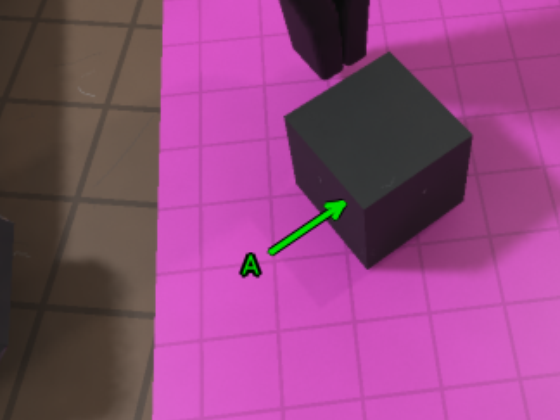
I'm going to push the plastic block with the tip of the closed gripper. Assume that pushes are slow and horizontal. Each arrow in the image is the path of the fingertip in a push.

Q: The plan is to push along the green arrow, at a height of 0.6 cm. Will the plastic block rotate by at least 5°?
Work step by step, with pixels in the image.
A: The push goes from (271, 251) to (342, 203).
In the image, it goes mostly right.
The center of mass is at (378, 160). Projected to the push's height, it's at (378, 179).
The push's line passes through the center of mass.
Pushing right, through the center of mass, slides it with almost no turn.
Answer: No.
